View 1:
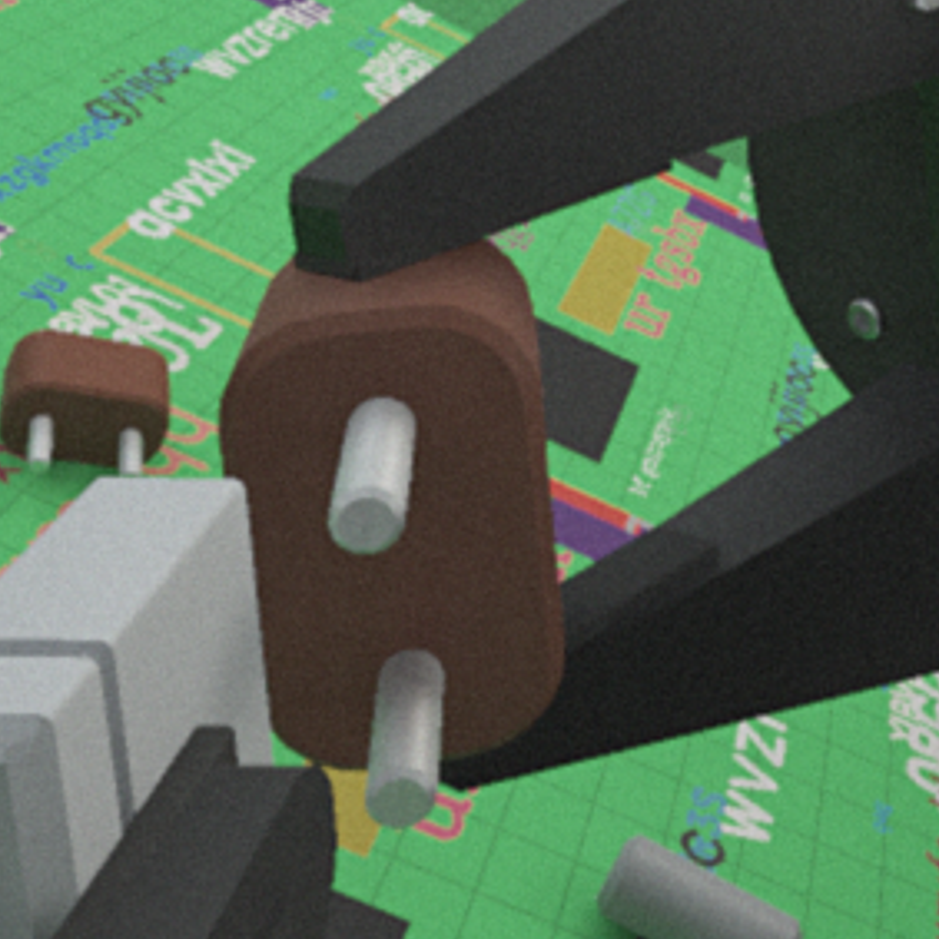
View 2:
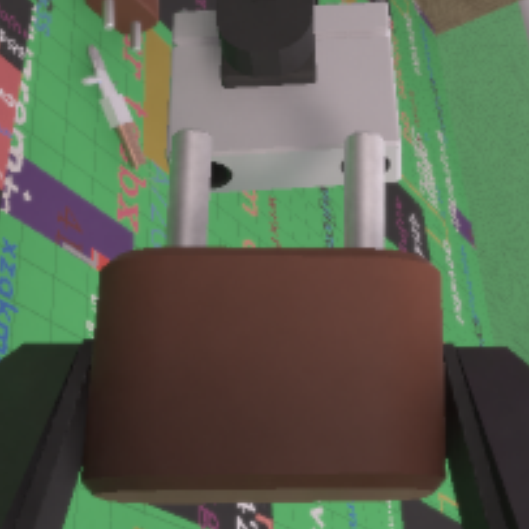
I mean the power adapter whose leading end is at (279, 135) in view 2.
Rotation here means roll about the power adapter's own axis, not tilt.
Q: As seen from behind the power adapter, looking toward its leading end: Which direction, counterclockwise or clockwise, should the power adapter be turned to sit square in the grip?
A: clockwise
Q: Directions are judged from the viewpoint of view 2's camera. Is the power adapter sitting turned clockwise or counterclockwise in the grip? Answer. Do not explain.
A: counterclockwise
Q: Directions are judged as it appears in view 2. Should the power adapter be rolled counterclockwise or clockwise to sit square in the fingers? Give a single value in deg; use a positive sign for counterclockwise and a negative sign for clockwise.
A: -3
